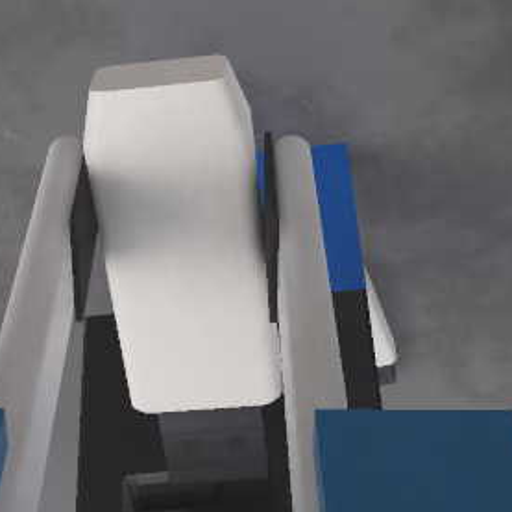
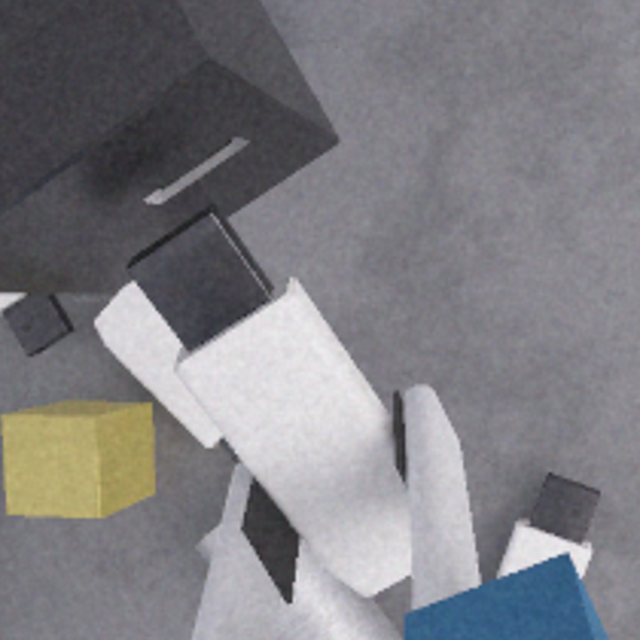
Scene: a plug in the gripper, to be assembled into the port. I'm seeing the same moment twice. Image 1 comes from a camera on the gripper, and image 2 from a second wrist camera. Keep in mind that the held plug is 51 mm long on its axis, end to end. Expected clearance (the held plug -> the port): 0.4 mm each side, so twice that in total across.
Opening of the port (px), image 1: (174, 490)
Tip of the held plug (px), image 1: (220, 470)
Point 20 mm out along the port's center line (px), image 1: (147, 400)
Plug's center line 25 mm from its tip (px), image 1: (193, 291)
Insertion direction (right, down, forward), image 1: [0.14, 0.65, 0.74]
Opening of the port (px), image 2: (196, 171)
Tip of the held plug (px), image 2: (169, 234)
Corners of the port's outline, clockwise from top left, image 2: (141, 201), (235, 136), (250, 142), (159, 204)
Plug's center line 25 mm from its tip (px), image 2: (294, 406)
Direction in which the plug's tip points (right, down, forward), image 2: [-0.54, -0.75, -0.38]
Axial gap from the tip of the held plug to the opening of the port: 4 mm
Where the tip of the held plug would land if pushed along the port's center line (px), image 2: (150, 202)
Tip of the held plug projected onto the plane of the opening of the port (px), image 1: (225, 488)
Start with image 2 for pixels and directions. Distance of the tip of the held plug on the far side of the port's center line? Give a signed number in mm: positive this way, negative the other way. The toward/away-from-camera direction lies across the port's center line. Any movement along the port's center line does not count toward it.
1
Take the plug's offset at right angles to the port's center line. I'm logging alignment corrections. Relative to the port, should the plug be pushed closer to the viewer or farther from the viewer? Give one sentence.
It should be pushed closer to the viewer.
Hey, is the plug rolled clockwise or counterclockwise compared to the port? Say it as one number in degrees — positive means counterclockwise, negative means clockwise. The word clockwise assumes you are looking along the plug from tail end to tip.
-1.7
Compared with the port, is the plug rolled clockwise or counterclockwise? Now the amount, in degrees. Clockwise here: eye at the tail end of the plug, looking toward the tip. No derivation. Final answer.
1.7° clockwise
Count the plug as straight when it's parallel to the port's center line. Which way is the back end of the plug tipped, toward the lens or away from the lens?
Away from the lens
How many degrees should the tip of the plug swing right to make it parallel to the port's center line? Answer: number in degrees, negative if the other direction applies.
5.2
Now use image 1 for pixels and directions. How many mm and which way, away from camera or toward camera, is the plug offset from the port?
2 mm toward the camera.
